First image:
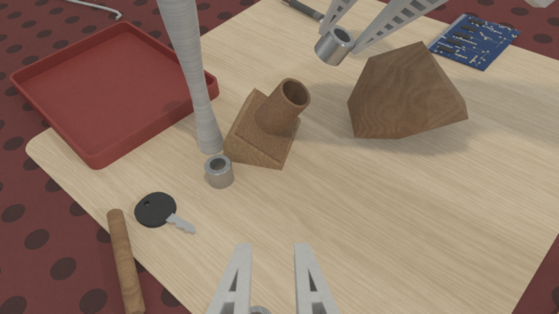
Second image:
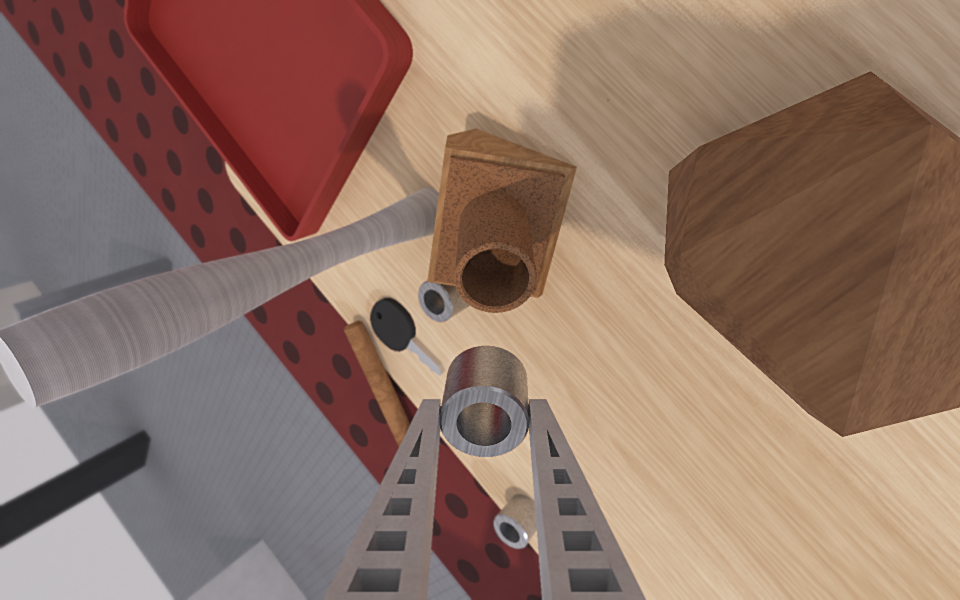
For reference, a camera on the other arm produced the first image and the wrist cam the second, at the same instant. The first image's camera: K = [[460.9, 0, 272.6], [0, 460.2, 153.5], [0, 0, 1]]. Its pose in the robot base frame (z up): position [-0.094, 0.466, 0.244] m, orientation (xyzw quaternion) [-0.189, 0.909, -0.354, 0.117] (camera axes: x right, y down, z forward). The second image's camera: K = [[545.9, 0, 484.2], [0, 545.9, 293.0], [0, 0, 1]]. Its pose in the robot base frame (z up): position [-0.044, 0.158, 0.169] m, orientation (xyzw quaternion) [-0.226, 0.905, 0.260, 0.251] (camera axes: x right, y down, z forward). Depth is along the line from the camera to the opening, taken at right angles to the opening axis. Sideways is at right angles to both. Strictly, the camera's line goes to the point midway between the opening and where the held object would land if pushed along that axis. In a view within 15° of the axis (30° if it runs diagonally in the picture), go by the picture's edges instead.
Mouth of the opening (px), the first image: (295, 92)
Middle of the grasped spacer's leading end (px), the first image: (327, 54)
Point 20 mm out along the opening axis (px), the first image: (312, 74)
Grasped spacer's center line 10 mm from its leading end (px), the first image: (336, 42)
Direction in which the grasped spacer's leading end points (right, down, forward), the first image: [-0.46, 0.56, 0.68]
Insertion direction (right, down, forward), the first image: [-0.49, 0.46, 0.74]
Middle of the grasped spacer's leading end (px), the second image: (487, 379)
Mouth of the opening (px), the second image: (495, 279)
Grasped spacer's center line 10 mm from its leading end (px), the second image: (485, 407)
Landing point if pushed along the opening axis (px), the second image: (486, 286)
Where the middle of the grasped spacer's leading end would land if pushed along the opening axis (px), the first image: (292, 93)
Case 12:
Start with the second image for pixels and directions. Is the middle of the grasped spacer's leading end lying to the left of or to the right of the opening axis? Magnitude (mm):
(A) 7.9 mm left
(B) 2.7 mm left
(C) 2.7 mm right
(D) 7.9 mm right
B
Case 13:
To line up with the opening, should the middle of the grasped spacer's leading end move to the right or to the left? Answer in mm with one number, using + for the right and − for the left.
2.7
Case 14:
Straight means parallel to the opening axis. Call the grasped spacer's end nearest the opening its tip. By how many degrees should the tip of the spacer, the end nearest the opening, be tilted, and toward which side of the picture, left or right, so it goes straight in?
2° to the left
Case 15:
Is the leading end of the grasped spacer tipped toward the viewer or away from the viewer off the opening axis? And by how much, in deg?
6° away
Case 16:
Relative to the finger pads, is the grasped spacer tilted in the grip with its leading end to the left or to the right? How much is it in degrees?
3° right
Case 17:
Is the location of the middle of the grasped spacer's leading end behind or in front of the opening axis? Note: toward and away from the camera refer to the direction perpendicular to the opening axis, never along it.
Behind
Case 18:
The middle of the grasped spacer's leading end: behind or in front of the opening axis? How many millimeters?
2.2 mm behind
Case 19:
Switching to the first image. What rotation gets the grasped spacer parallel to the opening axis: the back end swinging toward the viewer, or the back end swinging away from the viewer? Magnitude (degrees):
5° toward
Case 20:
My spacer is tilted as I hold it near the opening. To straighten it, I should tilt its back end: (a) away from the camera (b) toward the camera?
b
